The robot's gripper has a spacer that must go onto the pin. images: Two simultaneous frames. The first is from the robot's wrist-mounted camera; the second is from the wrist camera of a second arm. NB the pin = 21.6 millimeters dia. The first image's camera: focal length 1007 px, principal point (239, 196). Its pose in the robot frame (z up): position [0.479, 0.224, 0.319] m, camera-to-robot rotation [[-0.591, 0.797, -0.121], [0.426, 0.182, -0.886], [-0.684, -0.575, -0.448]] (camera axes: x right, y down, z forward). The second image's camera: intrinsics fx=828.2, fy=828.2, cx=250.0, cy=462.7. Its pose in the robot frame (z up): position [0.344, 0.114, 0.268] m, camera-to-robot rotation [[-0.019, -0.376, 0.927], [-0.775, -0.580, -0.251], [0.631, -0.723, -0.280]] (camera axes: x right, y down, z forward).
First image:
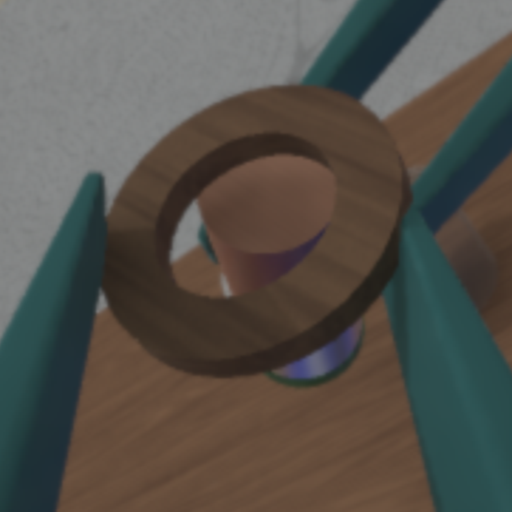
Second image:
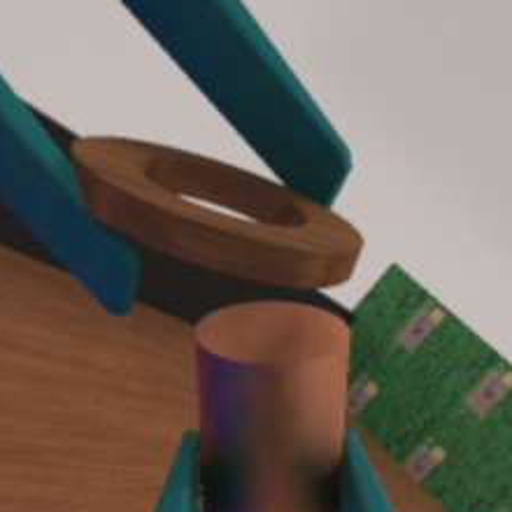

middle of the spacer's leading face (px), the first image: (257, 232)
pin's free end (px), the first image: (268, 187)
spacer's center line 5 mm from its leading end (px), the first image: (242, 210)
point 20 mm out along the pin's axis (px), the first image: (249, 113)
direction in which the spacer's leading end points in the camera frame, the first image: [0.40, 0.57, 0.71]
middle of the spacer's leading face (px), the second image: (212, 225)
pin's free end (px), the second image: (272, 330)
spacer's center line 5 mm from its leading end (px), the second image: (222, 190)
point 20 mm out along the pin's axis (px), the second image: (274, 183)
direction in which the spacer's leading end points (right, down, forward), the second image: [-0.31, 0.82, 0.47]
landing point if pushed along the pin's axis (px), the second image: (214, 303)
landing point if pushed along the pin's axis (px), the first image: (268, 269)
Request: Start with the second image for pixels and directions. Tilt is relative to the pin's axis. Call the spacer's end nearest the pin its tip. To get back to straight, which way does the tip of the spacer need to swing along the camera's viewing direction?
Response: Away from the camera
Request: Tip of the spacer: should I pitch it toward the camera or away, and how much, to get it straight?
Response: Away, 3°
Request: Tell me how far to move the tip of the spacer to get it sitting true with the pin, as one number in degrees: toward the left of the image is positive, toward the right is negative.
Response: -18°
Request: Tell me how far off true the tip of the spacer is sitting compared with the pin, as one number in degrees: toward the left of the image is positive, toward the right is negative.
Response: 18°
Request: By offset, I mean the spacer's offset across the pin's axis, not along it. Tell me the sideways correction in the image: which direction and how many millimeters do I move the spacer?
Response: Right, 8.3 mm
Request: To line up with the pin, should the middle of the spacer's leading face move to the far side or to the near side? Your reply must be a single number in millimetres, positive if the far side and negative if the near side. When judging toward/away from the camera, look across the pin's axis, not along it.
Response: -10.2
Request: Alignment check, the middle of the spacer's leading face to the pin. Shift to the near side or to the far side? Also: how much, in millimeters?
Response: near side, 10.2 mm
